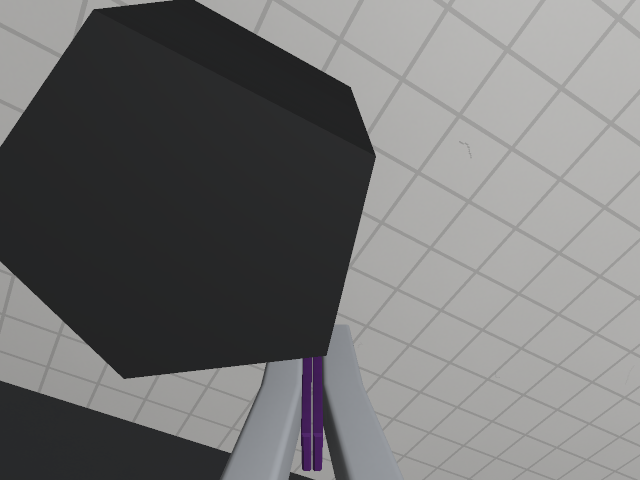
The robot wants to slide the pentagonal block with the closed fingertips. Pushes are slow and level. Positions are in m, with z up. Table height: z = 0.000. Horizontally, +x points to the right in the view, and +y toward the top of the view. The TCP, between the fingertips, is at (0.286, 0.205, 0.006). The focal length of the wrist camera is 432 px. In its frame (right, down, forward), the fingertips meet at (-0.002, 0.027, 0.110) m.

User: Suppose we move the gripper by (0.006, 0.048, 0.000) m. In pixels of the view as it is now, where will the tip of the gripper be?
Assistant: (339, 165)

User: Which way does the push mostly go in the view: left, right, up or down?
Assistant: up

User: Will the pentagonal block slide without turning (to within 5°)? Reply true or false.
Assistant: false

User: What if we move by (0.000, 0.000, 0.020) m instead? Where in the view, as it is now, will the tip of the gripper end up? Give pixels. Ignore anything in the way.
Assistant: (312, 410)
